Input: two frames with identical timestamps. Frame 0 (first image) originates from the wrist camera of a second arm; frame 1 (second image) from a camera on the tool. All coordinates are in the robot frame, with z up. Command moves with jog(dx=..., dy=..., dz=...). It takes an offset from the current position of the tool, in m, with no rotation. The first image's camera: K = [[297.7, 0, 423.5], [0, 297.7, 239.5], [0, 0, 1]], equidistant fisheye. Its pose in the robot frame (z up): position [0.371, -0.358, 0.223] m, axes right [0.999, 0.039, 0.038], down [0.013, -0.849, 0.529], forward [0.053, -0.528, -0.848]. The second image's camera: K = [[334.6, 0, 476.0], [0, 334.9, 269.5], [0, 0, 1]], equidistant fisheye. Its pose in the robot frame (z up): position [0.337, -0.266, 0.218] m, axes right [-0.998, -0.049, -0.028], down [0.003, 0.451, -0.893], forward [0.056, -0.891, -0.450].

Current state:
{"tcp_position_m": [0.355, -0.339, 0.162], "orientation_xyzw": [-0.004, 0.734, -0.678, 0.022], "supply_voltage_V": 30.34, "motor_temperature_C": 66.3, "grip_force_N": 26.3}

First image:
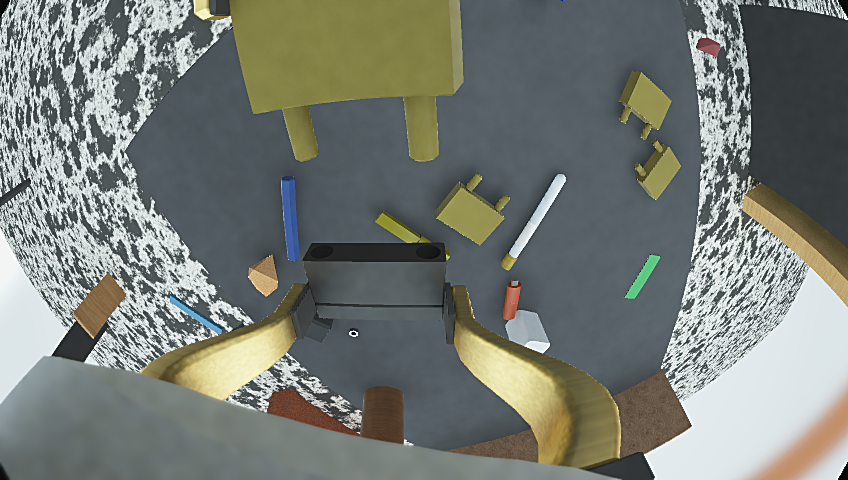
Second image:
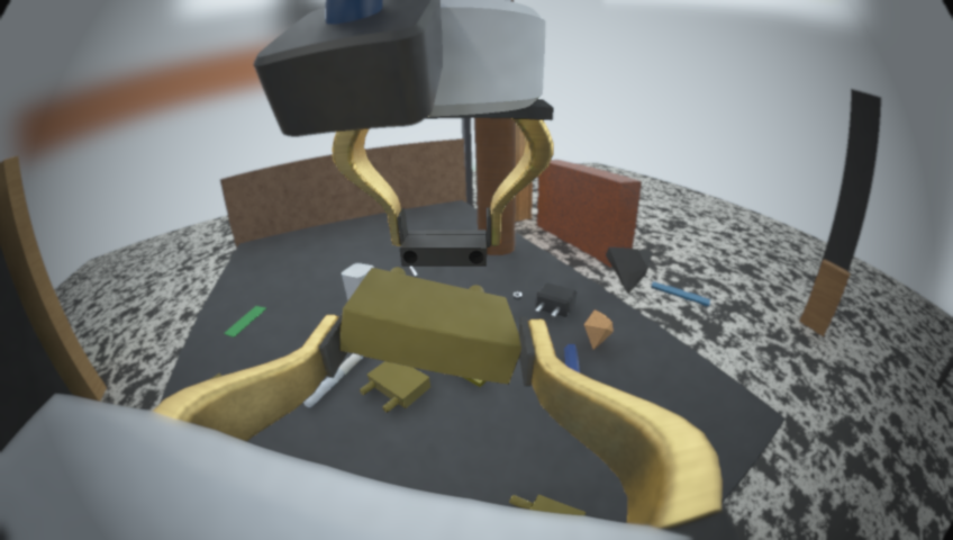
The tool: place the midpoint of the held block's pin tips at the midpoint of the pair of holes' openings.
jog(dx=0.002, dy=-0.028, dz=-0.002)

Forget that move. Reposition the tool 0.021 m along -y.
jog(dx=0.000, dy=-0.021, dz=0.000)
